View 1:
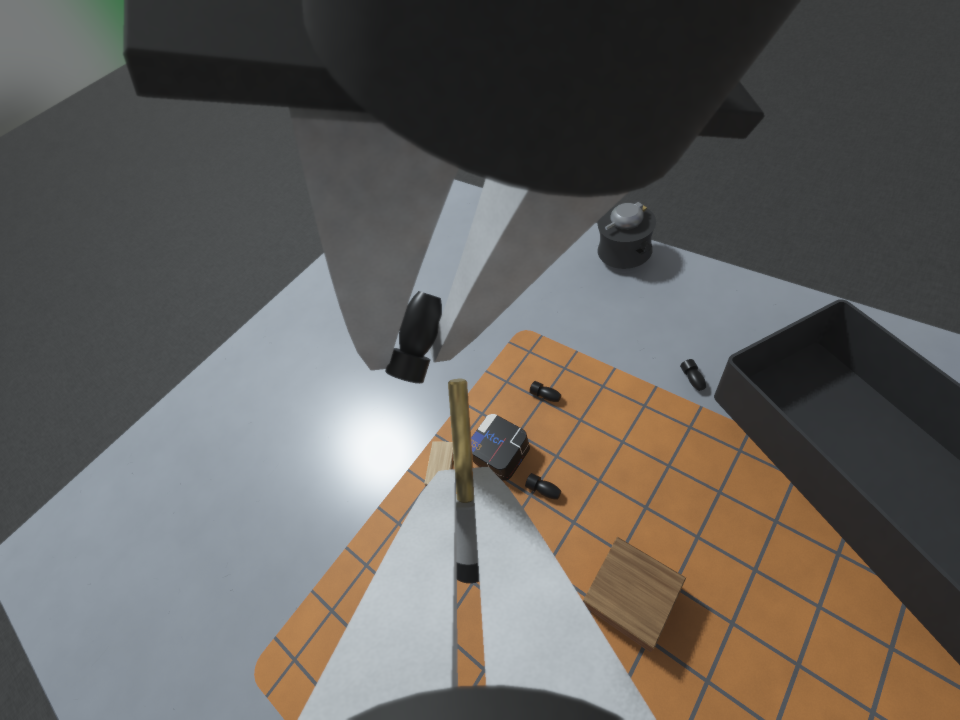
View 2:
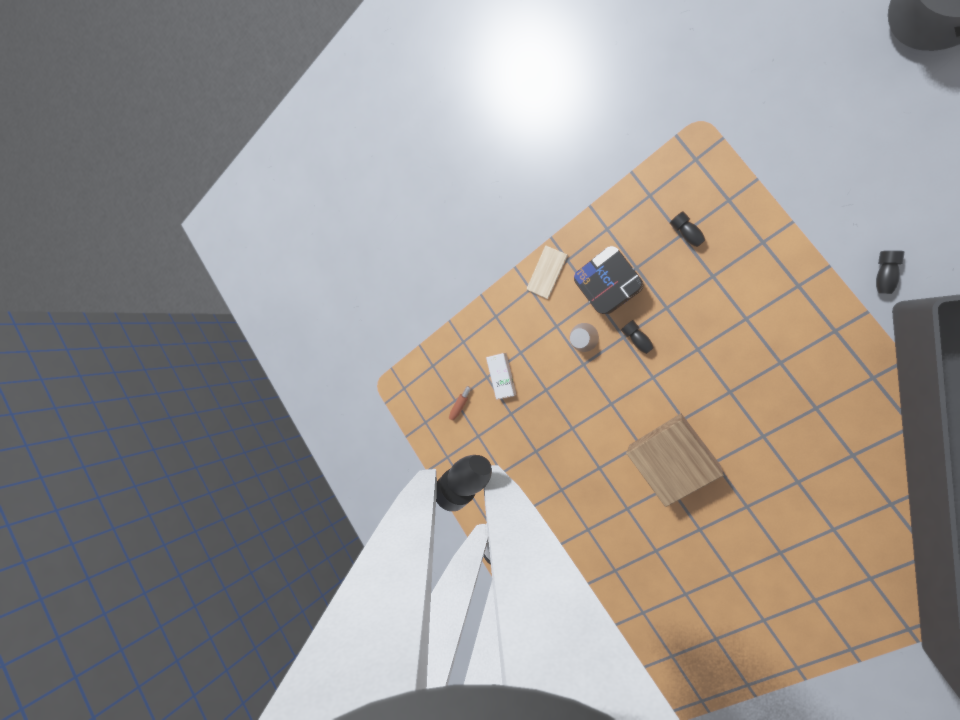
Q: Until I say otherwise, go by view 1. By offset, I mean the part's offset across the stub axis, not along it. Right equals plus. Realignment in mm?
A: 18 mm
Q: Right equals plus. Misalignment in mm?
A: -18 mm
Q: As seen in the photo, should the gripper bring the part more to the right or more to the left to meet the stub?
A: It should bring it more to the right.
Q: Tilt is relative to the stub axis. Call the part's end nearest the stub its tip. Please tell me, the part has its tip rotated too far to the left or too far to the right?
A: Too far to the left.
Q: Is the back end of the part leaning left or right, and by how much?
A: Right, 22°
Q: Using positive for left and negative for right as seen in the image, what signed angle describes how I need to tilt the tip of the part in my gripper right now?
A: -22°
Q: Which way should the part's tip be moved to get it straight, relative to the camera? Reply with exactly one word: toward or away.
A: away
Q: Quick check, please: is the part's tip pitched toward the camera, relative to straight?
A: Yes
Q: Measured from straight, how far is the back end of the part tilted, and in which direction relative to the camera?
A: 3°, away from the camera
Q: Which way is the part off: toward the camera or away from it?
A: Toward the camera, 4 mm.
